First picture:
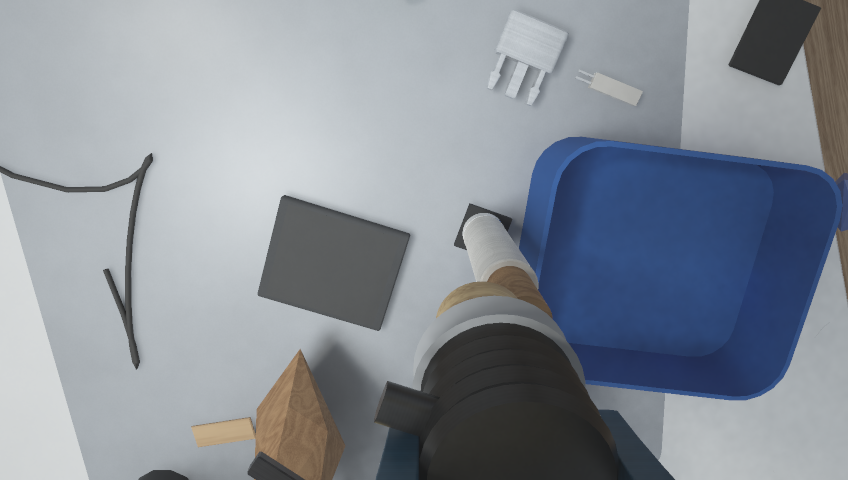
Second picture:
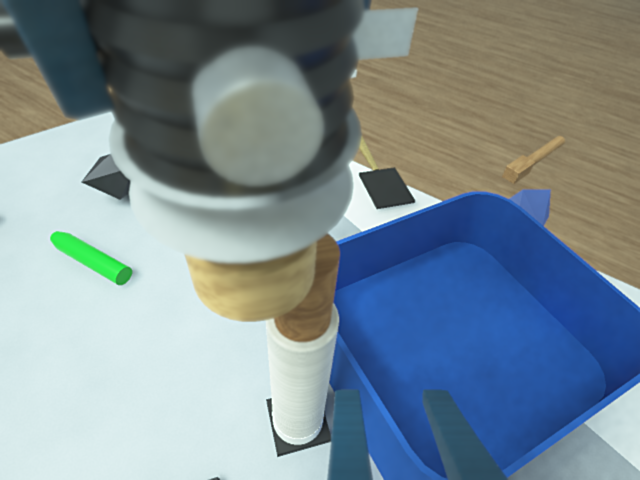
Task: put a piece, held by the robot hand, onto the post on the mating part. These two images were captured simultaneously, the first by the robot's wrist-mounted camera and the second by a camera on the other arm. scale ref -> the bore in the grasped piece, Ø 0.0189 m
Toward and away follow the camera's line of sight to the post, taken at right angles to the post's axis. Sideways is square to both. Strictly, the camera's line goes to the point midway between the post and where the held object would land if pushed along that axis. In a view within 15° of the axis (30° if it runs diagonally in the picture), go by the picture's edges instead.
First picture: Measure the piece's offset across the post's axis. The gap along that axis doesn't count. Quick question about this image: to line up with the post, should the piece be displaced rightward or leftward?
It should be displaced rightward.

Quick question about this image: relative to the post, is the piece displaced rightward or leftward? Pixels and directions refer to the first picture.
It's displaced leftward.

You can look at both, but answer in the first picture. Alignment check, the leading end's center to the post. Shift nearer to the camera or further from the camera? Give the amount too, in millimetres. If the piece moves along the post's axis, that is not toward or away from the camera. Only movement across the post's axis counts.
Further, 5.4 mm

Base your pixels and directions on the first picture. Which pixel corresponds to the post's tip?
(525, 321)

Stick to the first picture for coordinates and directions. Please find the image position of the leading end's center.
(480, 323)

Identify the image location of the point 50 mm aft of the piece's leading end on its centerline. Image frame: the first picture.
(504, 419)

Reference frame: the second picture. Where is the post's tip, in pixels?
(305, 251)

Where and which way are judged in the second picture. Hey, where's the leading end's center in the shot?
(254, 270)

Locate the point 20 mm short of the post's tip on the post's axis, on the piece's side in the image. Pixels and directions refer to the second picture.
(307, 193)

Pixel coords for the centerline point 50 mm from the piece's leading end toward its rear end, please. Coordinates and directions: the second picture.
(234, 70)

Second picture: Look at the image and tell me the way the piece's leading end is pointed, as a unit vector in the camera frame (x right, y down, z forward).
[-0.05, 0.67, 0.74]

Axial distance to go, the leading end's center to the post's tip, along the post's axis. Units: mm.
2.1 mm

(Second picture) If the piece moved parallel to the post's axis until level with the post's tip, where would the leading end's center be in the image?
(254, 275)

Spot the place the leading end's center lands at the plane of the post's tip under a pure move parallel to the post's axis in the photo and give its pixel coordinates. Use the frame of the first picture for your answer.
(479, 320)
